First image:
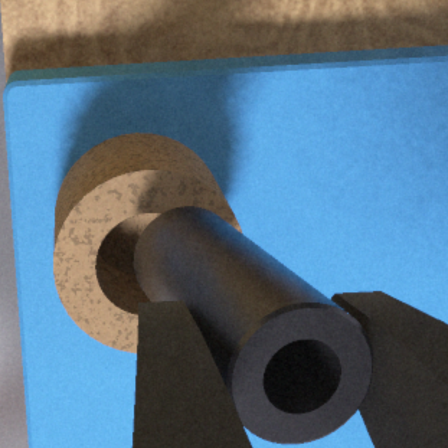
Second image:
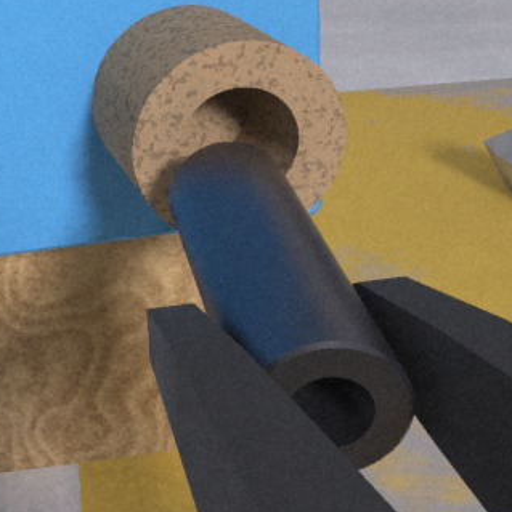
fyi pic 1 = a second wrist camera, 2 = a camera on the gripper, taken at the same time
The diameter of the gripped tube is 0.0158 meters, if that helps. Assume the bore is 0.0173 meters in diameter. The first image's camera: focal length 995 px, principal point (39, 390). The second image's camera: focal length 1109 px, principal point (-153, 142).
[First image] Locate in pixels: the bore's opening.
(149, 265)
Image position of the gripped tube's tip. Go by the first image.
(185, 258)
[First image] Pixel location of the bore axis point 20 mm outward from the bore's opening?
(160, 311)
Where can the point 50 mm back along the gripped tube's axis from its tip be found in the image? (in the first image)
(299, 374)
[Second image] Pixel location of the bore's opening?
(239, 144)
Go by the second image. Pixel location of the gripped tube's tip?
(226, 193)
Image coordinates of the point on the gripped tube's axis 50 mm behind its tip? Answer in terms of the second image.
(327, 409)
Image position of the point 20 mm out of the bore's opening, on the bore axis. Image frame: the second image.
(292, 191)
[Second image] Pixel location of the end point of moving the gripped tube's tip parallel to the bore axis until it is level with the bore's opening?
(207, 173)
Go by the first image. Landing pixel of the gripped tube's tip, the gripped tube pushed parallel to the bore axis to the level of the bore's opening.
(179, 241)
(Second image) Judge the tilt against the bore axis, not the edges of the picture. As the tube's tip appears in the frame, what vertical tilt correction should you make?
Tip tilted down
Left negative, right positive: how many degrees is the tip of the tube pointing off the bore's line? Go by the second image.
7°
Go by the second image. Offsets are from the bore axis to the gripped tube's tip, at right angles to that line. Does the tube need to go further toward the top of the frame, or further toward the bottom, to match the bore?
Further toward the top
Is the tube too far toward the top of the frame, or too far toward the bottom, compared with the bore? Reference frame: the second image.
Too far toward the bottom
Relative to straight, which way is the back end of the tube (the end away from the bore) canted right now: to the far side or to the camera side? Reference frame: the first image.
Camera side
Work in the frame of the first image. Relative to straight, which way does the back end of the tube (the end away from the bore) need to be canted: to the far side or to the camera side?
Far side
